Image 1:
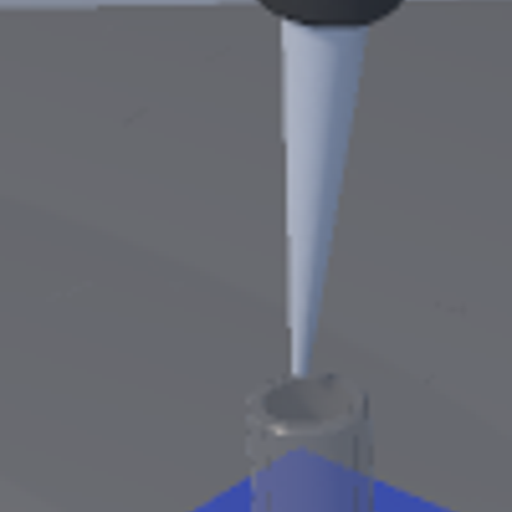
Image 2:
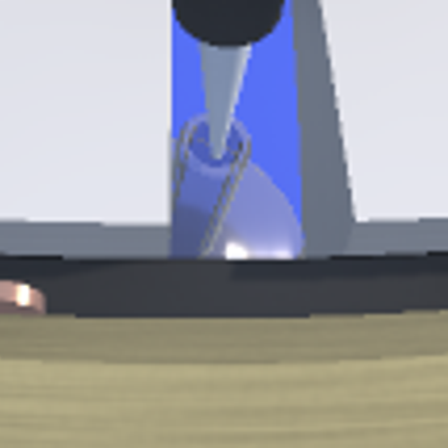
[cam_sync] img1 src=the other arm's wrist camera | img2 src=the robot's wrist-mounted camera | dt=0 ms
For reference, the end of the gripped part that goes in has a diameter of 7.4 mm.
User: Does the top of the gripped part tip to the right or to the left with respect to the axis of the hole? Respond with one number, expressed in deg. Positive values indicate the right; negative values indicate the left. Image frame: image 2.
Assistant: -7

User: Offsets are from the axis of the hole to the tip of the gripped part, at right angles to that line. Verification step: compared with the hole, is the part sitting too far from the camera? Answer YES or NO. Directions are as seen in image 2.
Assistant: NO
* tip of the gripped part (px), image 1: [300, 371]
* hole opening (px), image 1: [307, 400]
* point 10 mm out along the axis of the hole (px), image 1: [300, 299]
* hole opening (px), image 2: [215, 142]
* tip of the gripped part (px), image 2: [216, 155]
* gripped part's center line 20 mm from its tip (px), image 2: [222, 78]
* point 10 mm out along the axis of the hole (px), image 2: [226, 109]
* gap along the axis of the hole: 0.1 cm
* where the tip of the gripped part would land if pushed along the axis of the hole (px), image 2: [215, 159]
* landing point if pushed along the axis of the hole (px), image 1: [301, 385]
